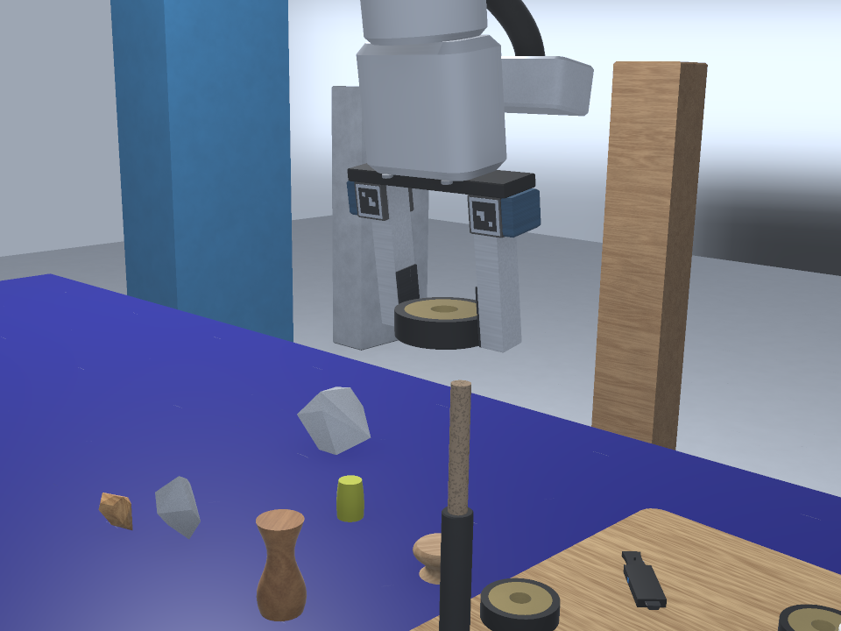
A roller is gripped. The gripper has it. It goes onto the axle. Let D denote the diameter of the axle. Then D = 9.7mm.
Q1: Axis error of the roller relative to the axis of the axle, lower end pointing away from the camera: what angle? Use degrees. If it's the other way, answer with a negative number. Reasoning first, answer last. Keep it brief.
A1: If it were straight, the roller would be seen about 75° from end-on
It's seen about 74° from end-on
Its top leans 75 - 74 = 1° towards the camera, so its lower end points away from the camera
Answer: 1
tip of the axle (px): (461, 383)
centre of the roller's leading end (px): (444, 335)
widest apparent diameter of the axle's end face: 21 px
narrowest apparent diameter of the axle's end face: 6 px
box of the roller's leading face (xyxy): [394, 322, 493, 350]
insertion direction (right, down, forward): [-0.02, 0.97, 0.24]
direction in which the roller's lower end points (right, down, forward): [0.00, 0.97, 0.26]
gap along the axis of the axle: 22.9 mm
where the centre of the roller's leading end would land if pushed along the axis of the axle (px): (443, 383)
